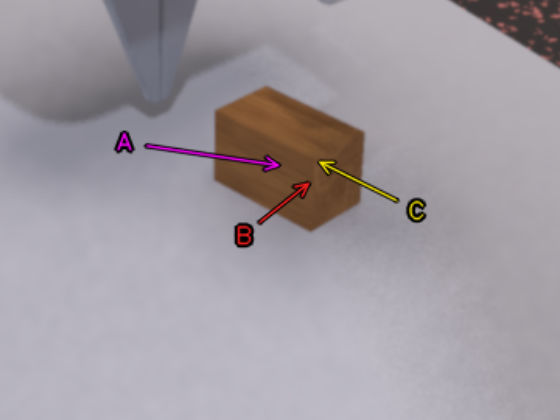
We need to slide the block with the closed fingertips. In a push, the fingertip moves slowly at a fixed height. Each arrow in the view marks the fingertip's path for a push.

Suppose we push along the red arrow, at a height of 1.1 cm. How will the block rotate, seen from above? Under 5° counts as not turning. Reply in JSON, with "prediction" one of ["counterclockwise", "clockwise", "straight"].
{"prediction": "counterclockwise"}
